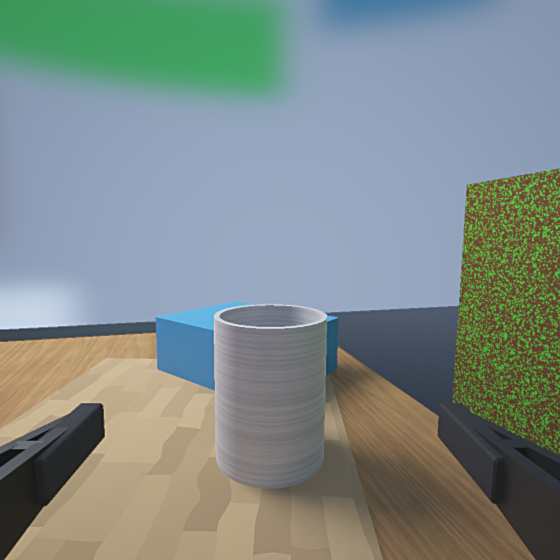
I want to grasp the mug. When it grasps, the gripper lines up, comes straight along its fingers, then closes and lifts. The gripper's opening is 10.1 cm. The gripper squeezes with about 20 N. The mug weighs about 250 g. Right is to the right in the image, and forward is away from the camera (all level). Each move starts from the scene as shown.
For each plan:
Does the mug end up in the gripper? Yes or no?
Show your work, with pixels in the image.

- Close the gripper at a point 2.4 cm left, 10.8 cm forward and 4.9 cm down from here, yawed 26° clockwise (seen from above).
Open fingertips: [171, 393] and [314, 427]
Their height above the table: 5.4 cm
Way in: clear.
Between the pads: nothing. They close 0.7 cm short of it.
Answer: No

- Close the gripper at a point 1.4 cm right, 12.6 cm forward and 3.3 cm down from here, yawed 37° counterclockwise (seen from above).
Open fingertips: [230, 392] and [349, 357]
Their height above the table: 7.1 cm
Way in: clear.
The fingers overlap it by 1.0 cm from their tips.
They meet a corner or a slope.
That's too steep for friction to hold.
Answer: No
